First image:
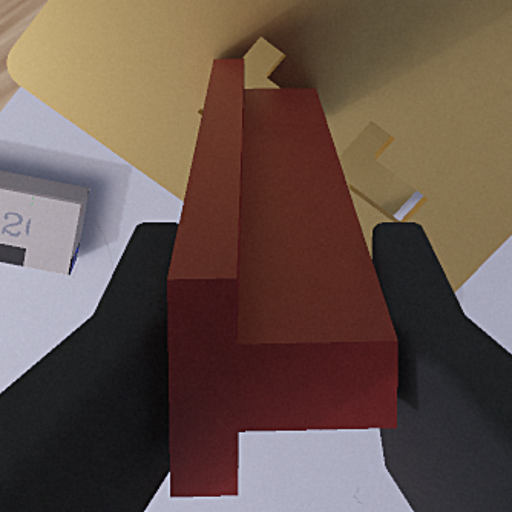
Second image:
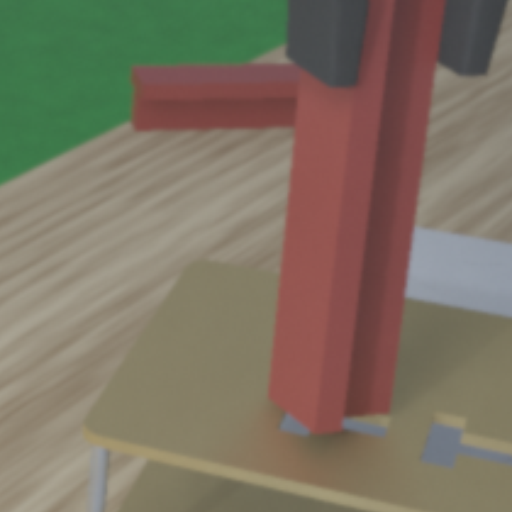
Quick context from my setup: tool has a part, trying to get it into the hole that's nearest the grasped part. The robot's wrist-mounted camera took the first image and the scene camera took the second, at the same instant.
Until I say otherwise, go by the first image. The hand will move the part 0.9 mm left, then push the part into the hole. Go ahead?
No. That move goes the wrong way. Swing the part's rear end 9° to the far side, pivoting on its tip. Twist it 39° clockwise, as seen from its rear end. Move the part 0.9 mm right. Then guide it straight in.
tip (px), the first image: [265, 108]
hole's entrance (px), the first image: [269, 104]
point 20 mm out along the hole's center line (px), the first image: [267, 140]
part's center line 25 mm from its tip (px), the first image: [267, 139]
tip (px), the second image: [335, 410]
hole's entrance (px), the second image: [336, 416]
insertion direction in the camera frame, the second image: [-0.01, 0.85, 0.52]
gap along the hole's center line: 1.9 mm
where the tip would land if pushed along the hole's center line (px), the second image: [333, 416]
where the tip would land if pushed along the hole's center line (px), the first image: [265, 105]
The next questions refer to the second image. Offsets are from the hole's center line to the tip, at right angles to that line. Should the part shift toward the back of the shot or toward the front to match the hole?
Toward the back
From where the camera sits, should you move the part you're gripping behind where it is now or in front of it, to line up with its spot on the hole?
Behind
